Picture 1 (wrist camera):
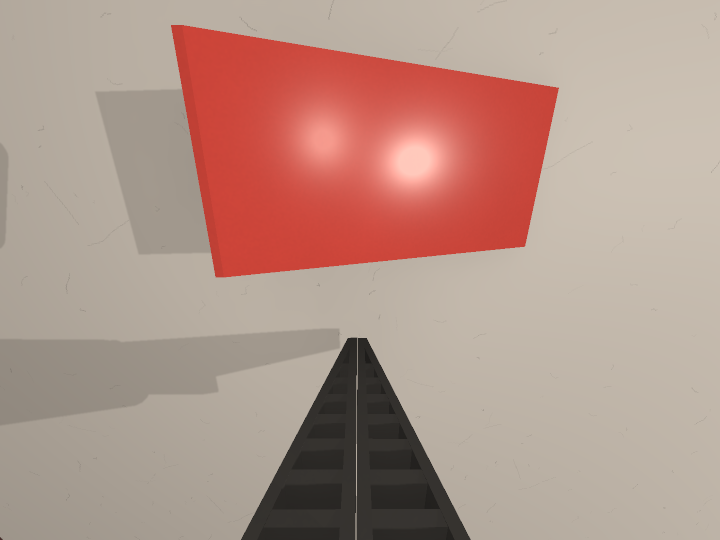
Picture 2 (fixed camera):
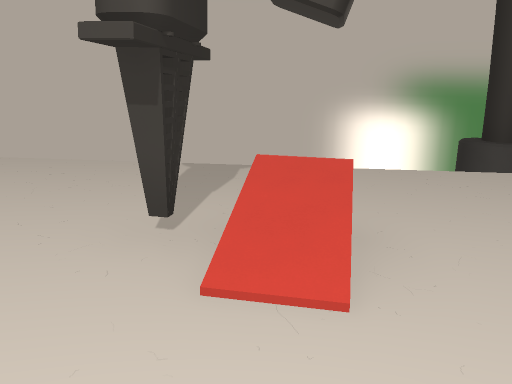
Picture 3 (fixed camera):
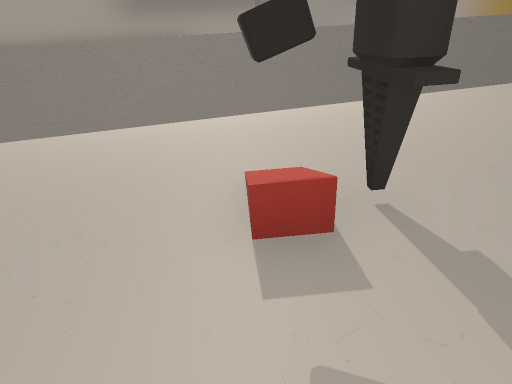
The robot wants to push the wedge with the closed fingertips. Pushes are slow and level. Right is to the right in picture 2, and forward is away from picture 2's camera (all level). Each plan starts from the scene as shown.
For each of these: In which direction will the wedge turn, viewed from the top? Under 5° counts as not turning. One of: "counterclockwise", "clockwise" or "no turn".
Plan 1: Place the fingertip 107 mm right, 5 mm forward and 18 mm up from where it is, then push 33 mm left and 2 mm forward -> counterclockwise
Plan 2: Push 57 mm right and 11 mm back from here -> no turn
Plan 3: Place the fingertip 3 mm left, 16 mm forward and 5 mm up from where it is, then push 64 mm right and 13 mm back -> clockwise
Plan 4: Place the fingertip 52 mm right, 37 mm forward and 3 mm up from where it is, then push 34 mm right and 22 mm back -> clockwise
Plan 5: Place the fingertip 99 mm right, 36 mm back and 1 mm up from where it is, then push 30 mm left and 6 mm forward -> clockwise
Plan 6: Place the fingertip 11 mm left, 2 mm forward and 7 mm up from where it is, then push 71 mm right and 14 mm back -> no turn
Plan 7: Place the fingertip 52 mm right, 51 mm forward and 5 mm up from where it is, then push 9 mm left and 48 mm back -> counterclockwise
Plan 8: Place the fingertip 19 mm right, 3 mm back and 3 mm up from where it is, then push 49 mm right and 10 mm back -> no turn
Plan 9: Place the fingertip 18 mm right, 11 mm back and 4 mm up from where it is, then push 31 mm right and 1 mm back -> no turn
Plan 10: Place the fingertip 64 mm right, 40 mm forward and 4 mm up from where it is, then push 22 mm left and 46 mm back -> counterclockwise
